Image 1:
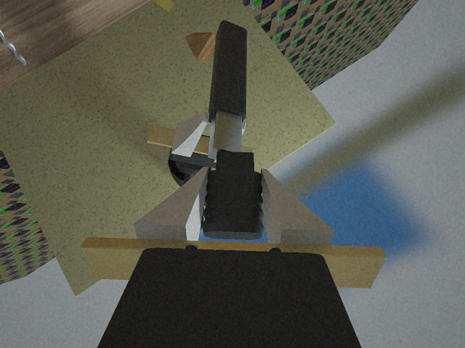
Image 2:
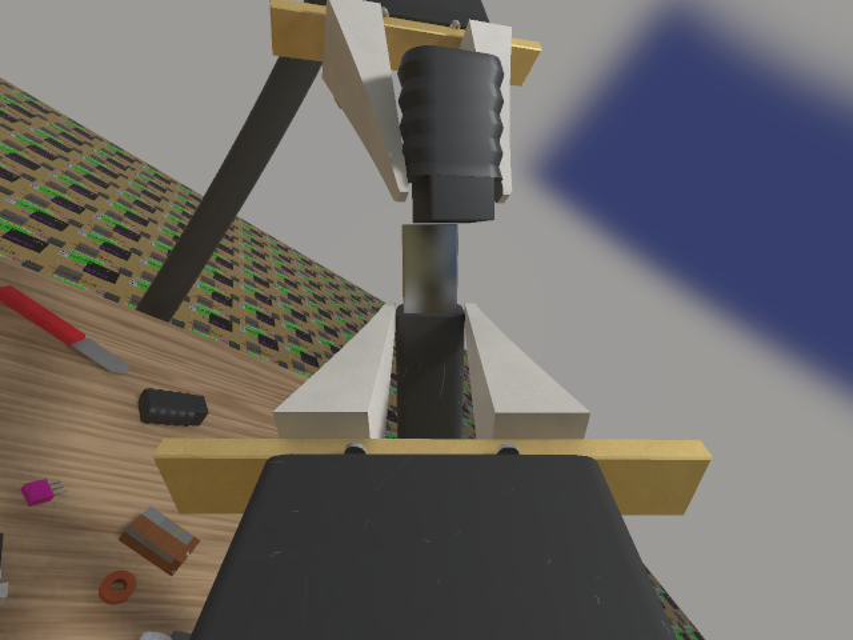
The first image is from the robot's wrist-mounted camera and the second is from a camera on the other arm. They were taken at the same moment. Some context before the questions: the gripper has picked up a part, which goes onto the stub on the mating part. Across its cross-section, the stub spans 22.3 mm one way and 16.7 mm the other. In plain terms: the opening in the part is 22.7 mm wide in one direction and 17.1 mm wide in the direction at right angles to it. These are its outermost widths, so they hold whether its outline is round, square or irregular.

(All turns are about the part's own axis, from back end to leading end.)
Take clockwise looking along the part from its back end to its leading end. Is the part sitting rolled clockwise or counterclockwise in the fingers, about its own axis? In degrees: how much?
0°
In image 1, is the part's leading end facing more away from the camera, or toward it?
Away
